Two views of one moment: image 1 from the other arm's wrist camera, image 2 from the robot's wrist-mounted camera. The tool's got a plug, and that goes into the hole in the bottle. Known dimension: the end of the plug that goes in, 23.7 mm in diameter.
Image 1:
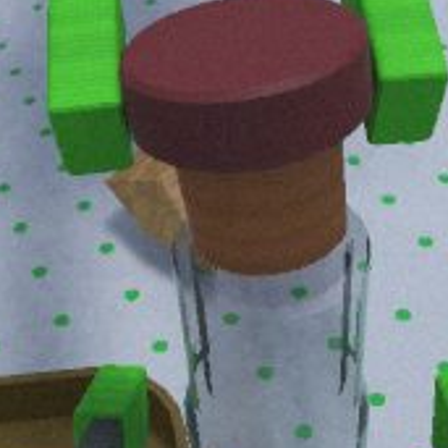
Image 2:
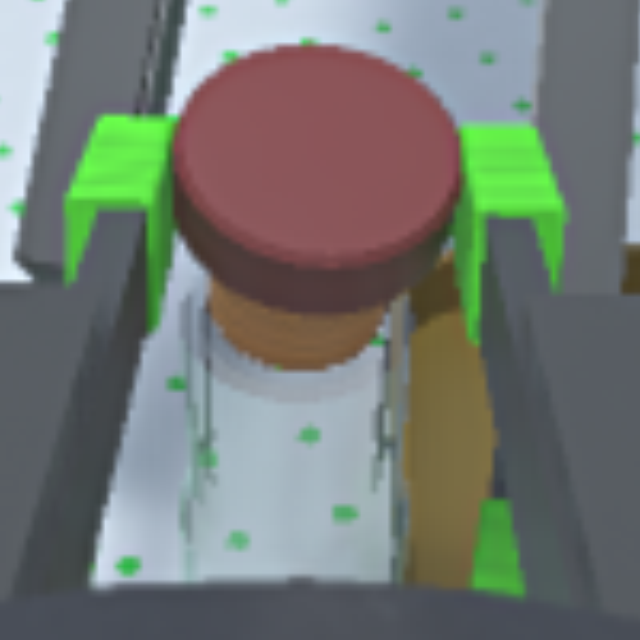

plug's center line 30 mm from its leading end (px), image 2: (320, 146)
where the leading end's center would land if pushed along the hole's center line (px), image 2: (296, 317)
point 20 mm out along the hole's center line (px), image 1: (267, 140)

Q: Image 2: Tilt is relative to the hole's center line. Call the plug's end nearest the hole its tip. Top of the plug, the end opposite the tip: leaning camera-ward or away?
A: Camera-ward

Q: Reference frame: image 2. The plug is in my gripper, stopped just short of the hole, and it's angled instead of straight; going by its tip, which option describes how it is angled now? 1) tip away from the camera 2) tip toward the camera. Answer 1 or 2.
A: 1

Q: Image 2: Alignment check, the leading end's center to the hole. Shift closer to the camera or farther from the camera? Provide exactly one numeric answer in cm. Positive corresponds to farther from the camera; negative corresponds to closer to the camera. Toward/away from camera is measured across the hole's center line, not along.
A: 0.00
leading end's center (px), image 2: (297, 297)
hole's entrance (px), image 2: (296, 317)

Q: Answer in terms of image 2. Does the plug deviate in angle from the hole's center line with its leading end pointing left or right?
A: left

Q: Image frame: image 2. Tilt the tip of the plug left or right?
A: Right
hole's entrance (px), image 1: (271, 246)
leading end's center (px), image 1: (270, 228)
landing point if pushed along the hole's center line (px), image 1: (271, 246)
